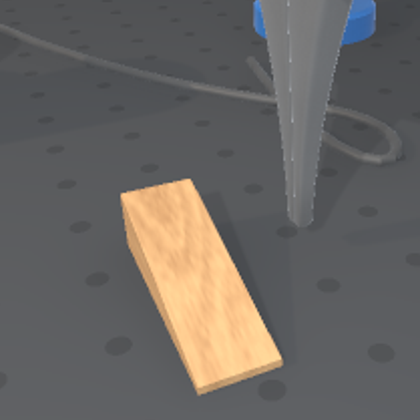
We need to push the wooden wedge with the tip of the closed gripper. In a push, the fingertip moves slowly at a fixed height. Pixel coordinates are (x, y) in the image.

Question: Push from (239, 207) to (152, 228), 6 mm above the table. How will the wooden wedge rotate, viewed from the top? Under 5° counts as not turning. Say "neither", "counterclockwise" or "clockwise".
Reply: counterclockwise
